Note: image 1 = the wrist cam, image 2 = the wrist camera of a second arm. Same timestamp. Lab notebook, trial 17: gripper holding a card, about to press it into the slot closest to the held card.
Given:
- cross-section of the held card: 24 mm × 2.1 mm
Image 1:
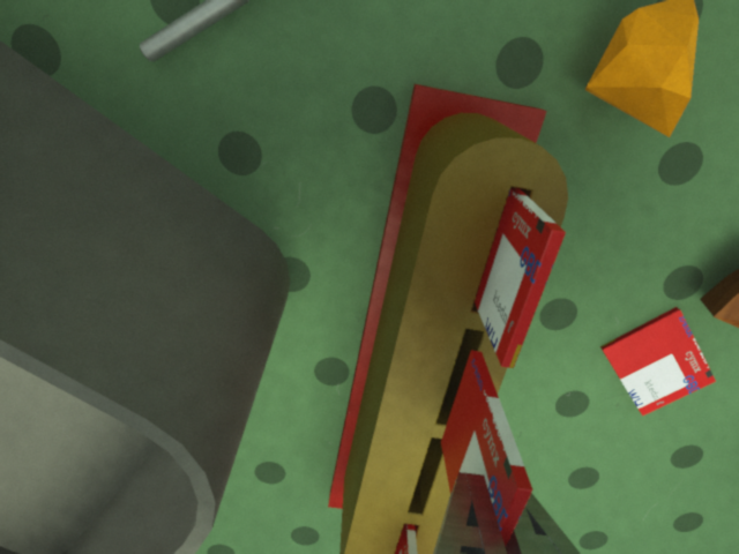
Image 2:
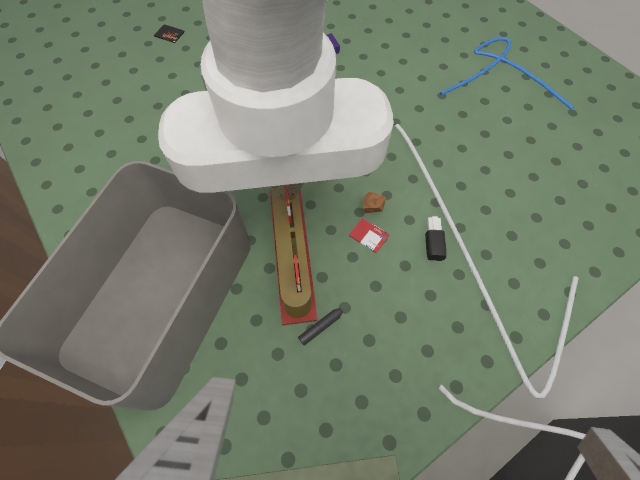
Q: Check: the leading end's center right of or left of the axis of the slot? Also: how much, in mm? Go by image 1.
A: left, 0.7 mm
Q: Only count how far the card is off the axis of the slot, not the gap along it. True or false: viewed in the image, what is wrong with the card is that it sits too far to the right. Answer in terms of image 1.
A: False
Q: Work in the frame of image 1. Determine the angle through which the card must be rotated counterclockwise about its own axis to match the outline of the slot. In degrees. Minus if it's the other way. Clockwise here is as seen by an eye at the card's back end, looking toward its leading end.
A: 0.0
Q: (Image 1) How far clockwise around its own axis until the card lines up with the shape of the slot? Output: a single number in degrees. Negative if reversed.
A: 0.0
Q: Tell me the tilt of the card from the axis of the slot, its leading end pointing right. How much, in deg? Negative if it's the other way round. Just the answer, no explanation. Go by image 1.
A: -0.1
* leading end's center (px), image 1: (460, 398)
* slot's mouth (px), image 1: (458, 380)
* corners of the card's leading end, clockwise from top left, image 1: (471, 349), (481, 351), (450, 442), (440, 441)
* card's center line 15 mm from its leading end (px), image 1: (474, 455)
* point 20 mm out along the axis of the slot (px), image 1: (478, 452)
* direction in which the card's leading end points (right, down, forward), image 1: [0.00, -0.44, 0.90]
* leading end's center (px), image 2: (289, 211)
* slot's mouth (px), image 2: (290, 214)
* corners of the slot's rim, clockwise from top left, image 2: (287, 202), (291, 202), (294, 227), (290, 227)
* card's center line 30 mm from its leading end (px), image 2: (286, 192)
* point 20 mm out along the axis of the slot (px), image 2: (289, 202)
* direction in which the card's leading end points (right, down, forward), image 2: [0.00, 0.44, 0.90]
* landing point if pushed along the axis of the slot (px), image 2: (289, 214)
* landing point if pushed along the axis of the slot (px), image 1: (455, 379)
